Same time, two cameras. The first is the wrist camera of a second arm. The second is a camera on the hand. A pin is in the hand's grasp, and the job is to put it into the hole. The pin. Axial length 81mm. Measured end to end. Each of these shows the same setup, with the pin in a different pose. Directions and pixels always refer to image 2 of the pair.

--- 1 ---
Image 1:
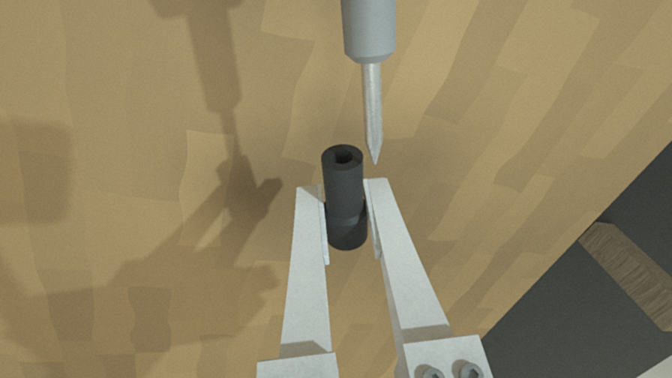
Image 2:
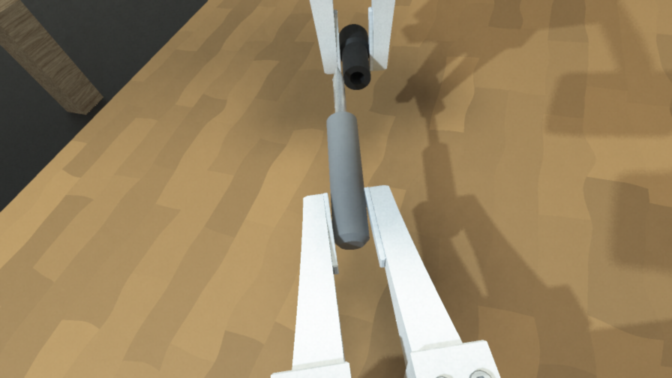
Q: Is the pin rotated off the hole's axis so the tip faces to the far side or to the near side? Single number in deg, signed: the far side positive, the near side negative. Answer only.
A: -11
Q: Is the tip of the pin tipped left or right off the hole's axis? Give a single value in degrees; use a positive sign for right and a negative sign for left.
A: -1
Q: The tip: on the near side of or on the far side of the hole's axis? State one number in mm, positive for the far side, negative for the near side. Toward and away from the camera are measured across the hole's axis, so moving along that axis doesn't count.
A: -7.7
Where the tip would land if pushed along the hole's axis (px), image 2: [337, 64]

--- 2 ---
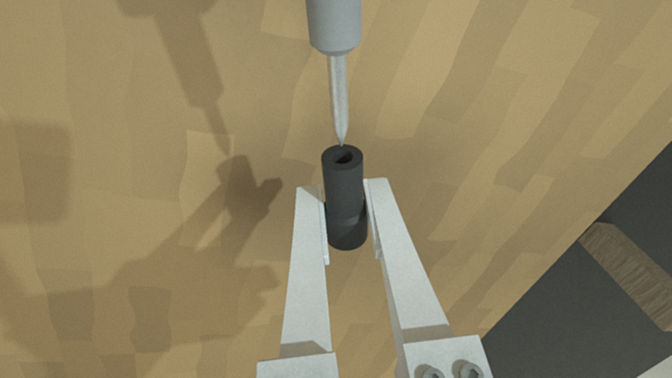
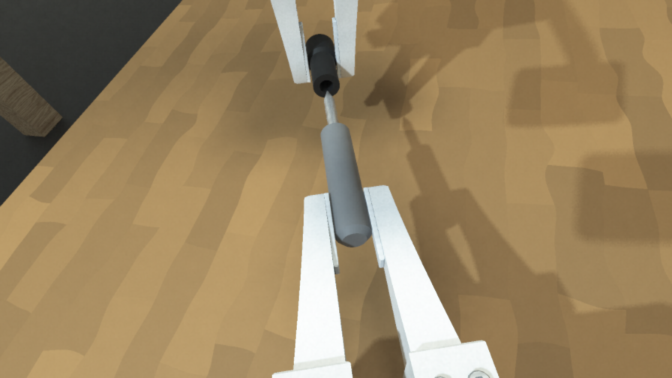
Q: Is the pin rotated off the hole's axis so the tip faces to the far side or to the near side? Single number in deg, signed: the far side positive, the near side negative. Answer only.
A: 0
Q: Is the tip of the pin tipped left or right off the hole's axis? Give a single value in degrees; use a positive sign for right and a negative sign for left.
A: 0
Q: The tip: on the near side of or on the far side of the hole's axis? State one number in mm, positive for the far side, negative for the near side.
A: 0.0
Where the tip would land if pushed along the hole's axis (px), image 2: [326, 86]

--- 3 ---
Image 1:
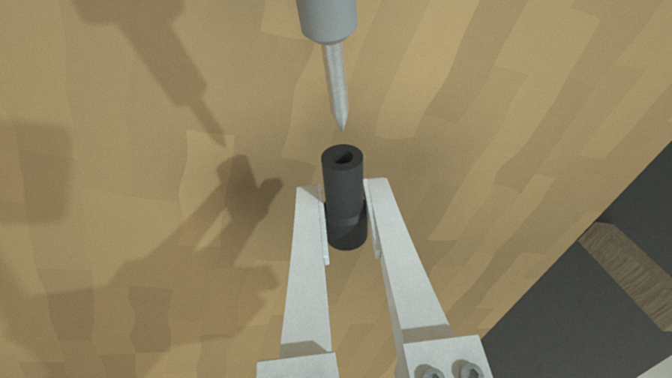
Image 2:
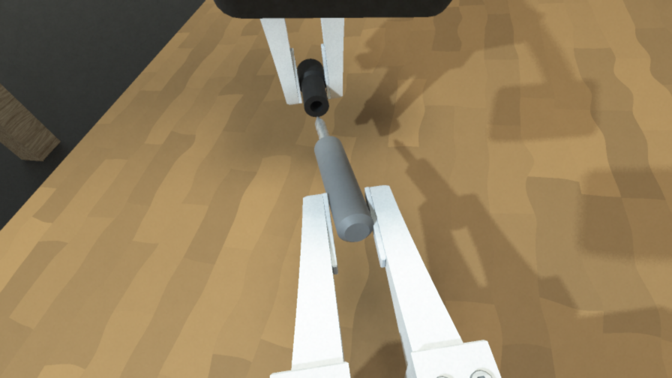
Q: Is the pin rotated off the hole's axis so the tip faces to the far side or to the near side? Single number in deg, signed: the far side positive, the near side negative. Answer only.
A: 8
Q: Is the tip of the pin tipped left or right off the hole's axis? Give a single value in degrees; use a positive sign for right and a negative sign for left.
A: -4
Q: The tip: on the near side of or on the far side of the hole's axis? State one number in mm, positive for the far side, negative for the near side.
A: -0.6
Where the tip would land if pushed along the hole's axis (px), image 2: [315, 105]

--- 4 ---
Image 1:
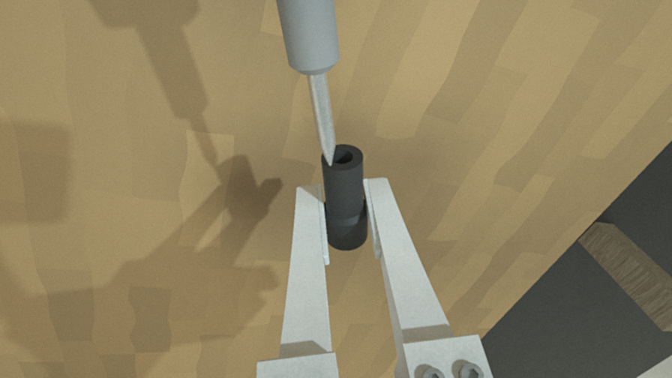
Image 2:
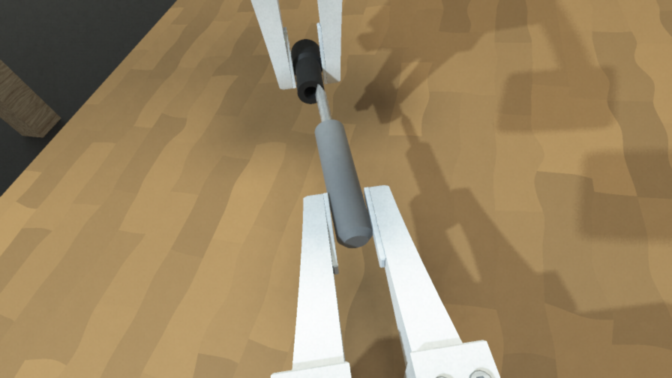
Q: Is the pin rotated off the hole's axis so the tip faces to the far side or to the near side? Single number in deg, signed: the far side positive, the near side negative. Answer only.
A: -4
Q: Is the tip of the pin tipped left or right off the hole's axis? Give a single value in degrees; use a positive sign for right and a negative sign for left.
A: -3
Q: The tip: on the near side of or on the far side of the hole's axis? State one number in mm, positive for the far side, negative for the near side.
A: -4.6
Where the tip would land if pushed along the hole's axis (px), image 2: [318, 83]
